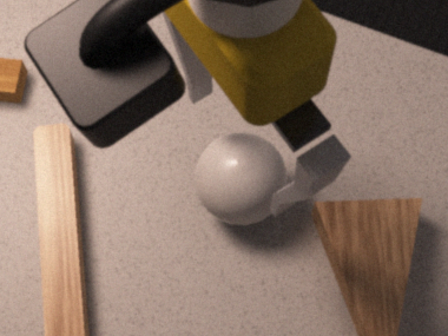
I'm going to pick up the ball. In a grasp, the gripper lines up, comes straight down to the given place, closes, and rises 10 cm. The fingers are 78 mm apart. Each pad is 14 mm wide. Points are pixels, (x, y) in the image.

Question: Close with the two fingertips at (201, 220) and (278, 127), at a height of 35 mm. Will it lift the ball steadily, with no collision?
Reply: Yes.
